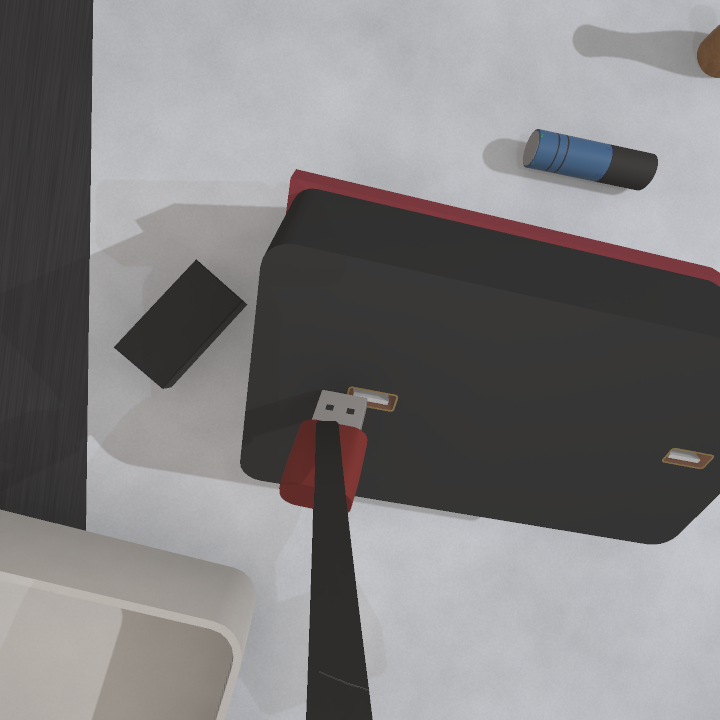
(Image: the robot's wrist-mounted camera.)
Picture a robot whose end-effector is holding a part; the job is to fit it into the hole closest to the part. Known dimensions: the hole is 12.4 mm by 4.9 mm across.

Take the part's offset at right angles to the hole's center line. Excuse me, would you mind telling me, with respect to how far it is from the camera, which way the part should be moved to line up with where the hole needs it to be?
Farther from the camera
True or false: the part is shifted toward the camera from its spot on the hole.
True
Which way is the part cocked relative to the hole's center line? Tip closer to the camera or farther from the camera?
closer
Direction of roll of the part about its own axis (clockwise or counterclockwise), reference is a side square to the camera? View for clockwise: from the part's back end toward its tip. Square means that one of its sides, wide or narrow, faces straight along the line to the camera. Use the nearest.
counterclockwise
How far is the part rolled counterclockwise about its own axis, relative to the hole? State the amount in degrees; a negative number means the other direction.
+8
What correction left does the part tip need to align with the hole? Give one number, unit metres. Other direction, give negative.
-0.007
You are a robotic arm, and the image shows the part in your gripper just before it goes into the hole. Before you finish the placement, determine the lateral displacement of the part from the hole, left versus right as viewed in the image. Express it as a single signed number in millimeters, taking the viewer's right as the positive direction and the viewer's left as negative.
-7 mm
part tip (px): (344, 399)
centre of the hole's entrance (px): (371, 399)
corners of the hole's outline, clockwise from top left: (350, 387), (396, 396), (392, 410), (346, 402)
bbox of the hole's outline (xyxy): [346, 387, 396, 410]
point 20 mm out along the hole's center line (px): (371, 454)
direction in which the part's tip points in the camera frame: [0.19, -0.65, 0.73]
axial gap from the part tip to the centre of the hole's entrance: 0.001 m
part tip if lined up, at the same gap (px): (371, 402)
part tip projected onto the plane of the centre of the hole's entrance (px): (344, 396)
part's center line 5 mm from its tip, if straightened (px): (343, 411)
